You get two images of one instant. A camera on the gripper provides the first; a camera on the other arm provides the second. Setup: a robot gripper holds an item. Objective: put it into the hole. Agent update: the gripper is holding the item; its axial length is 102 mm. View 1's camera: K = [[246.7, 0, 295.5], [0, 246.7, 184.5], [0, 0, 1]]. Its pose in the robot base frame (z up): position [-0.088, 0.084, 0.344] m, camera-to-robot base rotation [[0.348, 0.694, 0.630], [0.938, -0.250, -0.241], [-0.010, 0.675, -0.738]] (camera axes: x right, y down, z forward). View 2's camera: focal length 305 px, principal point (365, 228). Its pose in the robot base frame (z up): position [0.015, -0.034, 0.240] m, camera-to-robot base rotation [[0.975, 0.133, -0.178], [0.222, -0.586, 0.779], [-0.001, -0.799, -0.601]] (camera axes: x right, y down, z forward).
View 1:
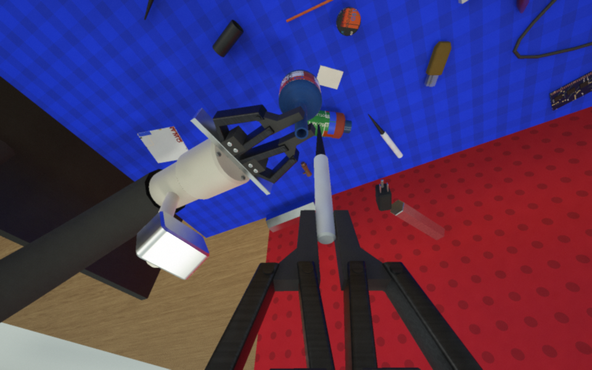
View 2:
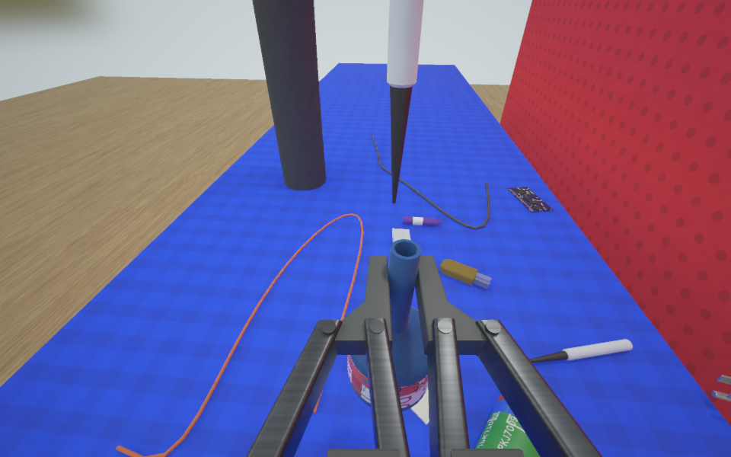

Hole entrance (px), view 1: (301, 133)
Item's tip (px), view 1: (318, 124)
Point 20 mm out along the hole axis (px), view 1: (302, 147)
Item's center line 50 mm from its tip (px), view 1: (321, 166)
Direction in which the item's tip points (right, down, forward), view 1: [0.03, -0.68, 0.73]
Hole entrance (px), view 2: (406, 248)
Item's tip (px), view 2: (393, 202)
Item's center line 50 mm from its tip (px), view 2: (403, 56)
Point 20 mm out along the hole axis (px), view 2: (412, 201)
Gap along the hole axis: 8.5 mm
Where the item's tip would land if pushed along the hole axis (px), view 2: (392, 220)
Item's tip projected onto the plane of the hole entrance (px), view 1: (317, 119)

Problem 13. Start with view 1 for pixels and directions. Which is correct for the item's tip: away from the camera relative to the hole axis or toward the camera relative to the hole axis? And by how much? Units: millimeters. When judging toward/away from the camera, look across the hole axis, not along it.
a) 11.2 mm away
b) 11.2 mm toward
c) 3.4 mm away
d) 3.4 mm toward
b

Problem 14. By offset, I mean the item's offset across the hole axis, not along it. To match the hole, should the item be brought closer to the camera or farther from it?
Farther

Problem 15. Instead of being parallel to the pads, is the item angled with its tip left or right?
Right

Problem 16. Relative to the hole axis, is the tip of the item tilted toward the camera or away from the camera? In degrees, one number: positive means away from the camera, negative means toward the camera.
1

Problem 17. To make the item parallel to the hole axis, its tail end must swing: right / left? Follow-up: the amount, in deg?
Right, 2 degrees

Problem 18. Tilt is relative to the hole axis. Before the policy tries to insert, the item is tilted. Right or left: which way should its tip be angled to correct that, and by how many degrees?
Left, 2 degrees

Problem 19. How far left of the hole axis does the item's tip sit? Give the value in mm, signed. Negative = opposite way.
-13.8
